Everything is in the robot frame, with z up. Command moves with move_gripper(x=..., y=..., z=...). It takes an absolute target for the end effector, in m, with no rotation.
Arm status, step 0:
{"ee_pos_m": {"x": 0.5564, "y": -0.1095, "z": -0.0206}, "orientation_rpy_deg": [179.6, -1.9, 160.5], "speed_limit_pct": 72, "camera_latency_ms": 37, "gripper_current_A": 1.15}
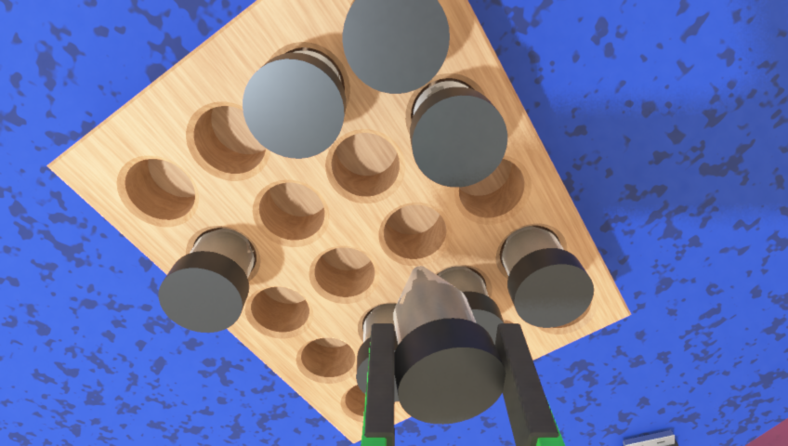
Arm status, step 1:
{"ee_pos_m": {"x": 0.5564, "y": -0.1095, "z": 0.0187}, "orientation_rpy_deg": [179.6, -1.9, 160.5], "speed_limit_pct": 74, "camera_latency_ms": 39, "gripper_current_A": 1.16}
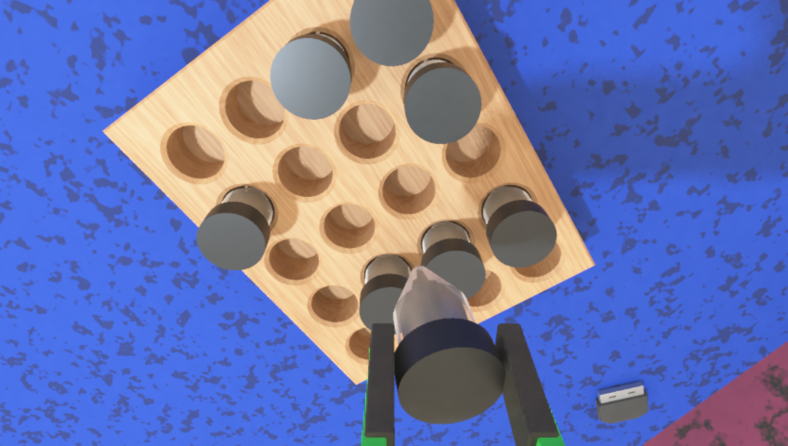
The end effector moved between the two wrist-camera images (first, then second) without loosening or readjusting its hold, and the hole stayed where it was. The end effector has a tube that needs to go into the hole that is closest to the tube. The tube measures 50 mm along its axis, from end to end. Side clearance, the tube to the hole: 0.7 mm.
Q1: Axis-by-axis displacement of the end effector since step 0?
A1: {"x": 0.0000, "y": 0.0000, "z": 0.0393}
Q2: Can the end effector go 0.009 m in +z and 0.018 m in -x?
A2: move_gripper(x=0.5384, y=-0.1095, z=0.0277)
